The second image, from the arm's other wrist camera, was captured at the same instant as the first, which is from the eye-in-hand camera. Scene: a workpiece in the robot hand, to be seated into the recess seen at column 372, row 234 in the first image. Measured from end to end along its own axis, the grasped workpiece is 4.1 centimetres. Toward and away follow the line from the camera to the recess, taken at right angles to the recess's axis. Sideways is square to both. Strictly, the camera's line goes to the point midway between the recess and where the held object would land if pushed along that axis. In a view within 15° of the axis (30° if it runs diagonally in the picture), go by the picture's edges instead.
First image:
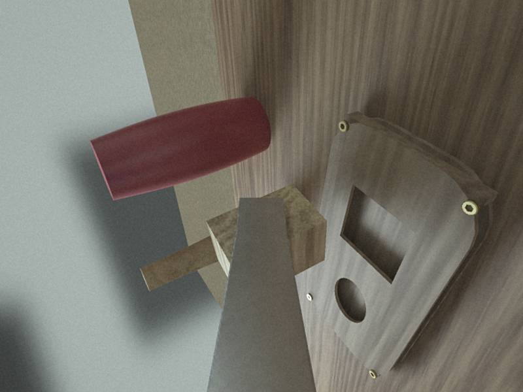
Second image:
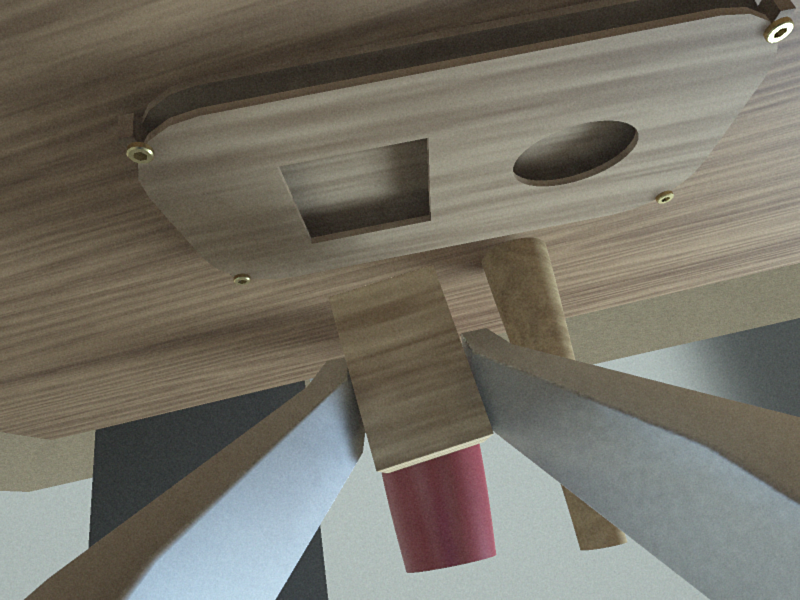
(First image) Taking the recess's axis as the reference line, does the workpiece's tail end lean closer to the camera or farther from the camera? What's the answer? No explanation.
Farther

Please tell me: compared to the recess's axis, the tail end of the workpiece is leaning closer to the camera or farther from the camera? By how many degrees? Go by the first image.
Farther, 8°

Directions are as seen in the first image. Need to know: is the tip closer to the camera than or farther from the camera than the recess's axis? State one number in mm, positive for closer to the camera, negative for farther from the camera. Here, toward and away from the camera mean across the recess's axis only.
-11.3

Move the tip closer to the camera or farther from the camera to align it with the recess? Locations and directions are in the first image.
Closer

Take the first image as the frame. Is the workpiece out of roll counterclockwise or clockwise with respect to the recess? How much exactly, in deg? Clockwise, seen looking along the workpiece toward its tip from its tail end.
Counterclockwise, 1°
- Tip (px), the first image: [308, 221]
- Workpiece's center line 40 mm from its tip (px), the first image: [226, 261]
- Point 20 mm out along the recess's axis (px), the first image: [336, 253]
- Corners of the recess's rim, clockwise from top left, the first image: [352, 184], [415, 233], [391, 284], [339, 235]
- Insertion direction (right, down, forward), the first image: [0.85, -0.34, 0.40]
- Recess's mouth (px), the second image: [363, 197]
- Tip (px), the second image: [386, 298]
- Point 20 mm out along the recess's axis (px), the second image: [376, 269]
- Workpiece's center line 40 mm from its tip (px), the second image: [434, 450]
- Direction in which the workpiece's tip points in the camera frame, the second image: [-0.29, -0.90, 0.33]
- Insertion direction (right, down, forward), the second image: [-0.18, -0.90, 0.40]
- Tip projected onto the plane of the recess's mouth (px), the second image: [375, 239]
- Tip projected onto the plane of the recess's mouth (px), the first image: [339, 207]

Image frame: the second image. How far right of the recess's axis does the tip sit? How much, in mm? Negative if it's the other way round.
1.1

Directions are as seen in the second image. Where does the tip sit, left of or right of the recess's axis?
Right

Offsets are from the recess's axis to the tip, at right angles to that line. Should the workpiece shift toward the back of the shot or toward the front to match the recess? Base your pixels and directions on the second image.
Toward the front

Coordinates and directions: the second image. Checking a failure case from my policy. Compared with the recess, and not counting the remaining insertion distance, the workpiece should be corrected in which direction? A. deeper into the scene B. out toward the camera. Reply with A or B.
B
